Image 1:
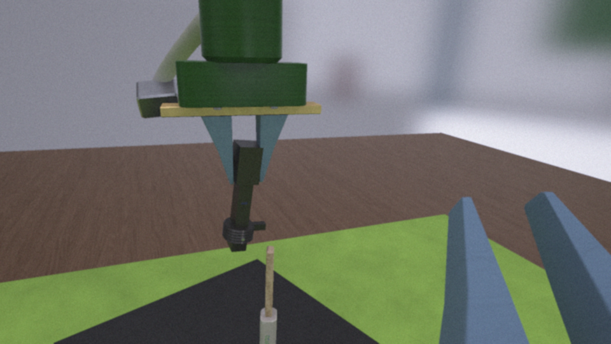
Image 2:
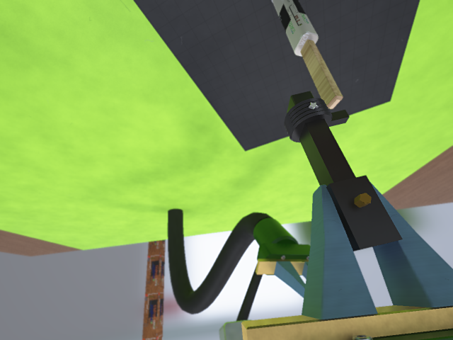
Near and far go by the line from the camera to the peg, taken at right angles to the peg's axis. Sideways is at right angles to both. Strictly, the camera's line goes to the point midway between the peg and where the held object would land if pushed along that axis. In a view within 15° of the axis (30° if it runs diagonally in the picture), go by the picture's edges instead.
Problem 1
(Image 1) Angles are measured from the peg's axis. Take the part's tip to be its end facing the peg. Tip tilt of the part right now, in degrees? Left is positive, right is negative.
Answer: +6°
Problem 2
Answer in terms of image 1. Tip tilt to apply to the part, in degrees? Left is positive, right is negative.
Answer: -6°
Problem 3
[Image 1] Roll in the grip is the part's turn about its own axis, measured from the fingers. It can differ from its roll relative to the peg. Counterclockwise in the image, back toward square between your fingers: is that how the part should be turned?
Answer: No
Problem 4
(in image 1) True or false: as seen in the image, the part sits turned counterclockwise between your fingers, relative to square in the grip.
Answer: True
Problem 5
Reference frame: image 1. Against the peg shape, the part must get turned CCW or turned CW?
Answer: CW
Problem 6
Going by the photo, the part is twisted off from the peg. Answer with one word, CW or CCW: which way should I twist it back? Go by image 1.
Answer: CW
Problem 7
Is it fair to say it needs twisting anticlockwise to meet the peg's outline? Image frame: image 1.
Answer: No
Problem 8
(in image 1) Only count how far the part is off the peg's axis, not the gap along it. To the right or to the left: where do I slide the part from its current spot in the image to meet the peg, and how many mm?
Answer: To the right, 24.1 mm
